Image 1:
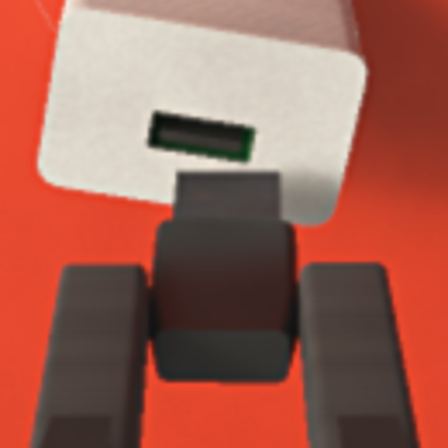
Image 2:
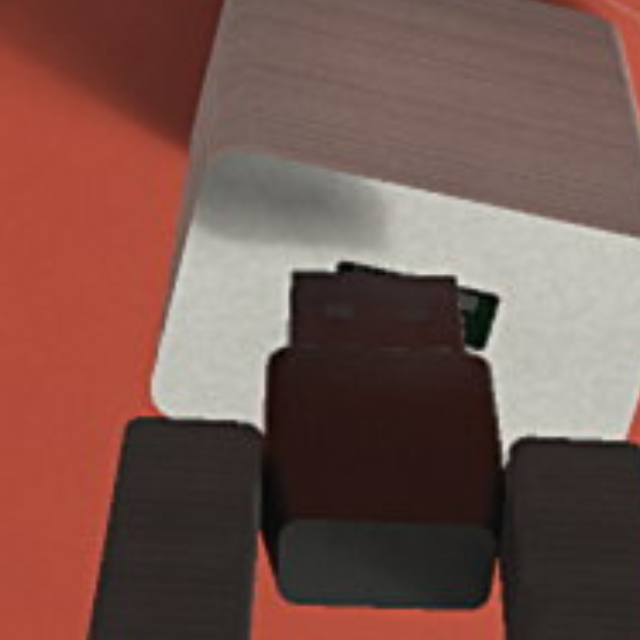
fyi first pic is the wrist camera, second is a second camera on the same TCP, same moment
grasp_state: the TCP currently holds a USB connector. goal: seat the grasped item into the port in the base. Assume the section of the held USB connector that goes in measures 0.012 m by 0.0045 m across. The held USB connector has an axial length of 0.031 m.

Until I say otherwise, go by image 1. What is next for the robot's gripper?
Turn the USB connector 11 deg clockwise, as seen from its tail end. Move the USB connector 3.2 mm to the left and 3.5 mm toward the viewer. Then guide it straight in.
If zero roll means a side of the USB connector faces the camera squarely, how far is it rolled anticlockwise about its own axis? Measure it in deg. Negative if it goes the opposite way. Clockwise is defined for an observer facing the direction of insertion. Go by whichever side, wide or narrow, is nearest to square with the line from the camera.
2
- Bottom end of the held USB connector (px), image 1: (228, 186)
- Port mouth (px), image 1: (201, 137)
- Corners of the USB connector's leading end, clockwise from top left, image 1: (176, 169), (280, 170), (280, 204), (176, 203)
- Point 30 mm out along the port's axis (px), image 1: (197, 285)
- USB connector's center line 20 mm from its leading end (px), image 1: (224, 289)
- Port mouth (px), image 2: (412, 306)
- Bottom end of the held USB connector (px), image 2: (372, 298)
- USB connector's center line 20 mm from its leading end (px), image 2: (380, 459)
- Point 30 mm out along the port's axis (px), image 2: (419, 556)
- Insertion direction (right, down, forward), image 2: [0.01, -0.31, 0.95]
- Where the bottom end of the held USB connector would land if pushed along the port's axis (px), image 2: (372, 262)
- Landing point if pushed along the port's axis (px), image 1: (228, 163)
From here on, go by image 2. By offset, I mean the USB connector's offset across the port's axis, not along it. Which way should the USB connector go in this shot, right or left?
It should go right.
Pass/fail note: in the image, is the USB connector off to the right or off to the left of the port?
Off to the left
